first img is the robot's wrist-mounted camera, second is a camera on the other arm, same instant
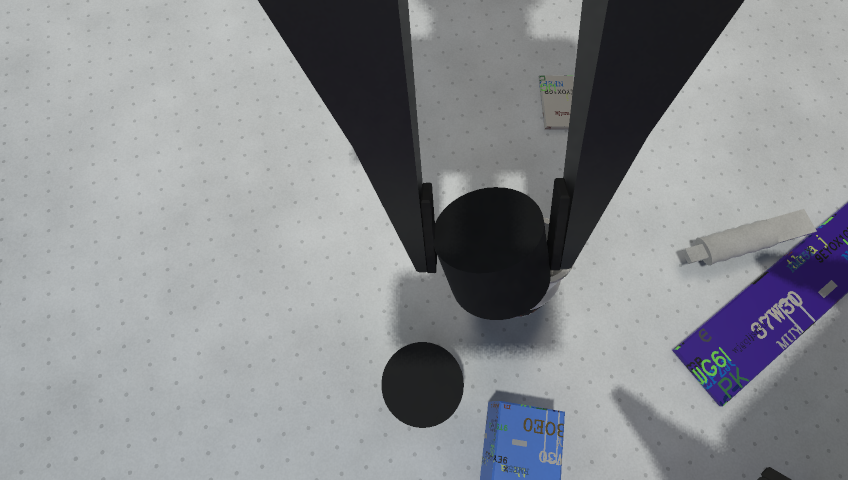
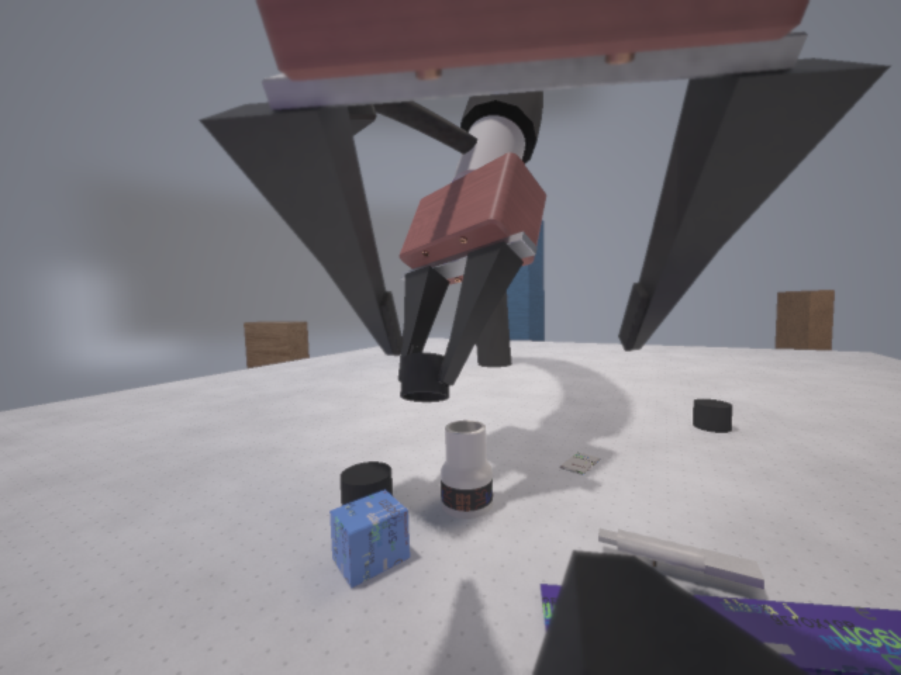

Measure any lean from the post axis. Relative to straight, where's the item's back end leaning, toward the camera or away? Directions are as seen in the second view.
It's leaning away from the camera.
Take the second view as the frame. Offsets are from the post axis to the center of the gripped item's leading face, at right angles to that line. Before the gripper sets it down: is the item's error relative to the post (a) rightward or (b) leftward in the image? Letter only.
b
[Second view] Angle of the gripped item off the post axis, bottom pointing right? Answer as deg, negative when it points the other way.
-2
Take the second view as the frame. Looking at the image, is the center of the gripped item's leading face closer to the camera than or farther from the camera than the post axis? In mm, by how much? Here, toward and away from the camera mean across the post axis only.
farther, 2.8 mm
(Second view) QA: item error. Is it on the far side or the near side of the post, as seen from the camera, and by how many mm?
Far side, 2.8 mm
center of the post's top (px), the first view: (541, 249)
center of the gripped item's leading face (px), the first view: (499, 277)
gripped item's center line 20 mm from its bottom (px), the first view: (487, 231)
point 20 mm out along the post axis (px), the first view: (560, 228)
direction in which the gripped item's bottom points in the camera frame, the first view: [0.26, 0.63, 0.73]
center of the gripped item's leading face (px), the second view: (425, 397)
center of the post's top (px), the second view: (465, 426)
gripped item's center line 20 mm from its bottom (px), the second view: (426, 363)
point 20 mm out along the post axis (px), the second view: (464, 391)
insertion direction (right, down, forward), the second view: [0.03, 1.00, 0.08]
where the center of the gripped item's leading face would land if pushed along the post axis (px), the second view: (426, 426)
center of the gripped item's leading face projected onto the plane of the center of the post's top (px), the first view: (489, 290)
